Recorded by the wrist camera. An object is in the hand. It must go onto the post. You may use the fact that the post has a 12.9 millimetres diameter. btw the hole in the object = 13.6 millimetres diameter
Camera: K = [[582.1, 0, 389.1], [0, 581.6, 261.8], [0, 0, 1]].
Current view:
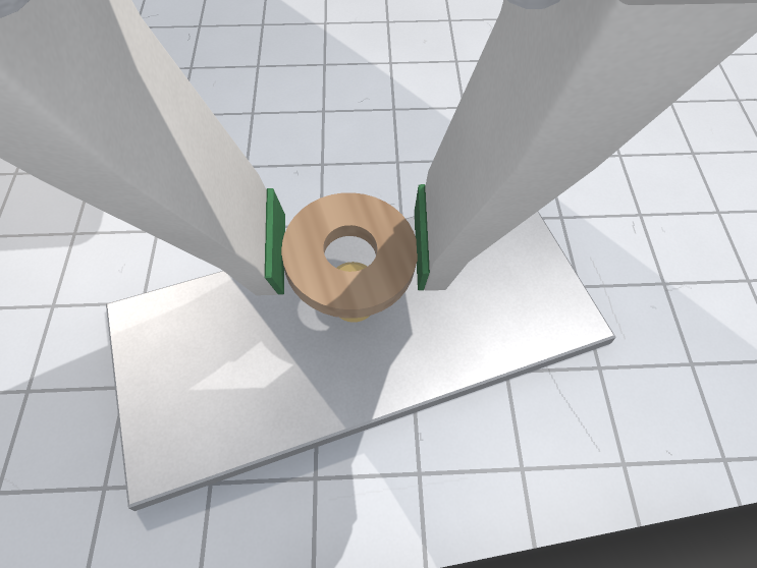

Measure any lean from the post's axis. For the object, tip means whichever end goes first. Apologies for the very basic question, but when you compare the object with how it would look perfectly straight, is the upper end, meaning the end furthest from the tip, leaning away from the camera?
No
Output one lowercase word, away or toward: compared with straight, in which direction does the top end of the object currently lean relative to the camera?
toward
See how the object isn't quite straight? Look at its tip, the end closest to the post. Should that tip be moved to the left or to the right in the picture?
Right
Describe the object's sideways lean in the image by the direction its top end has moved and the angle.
Right, 4°
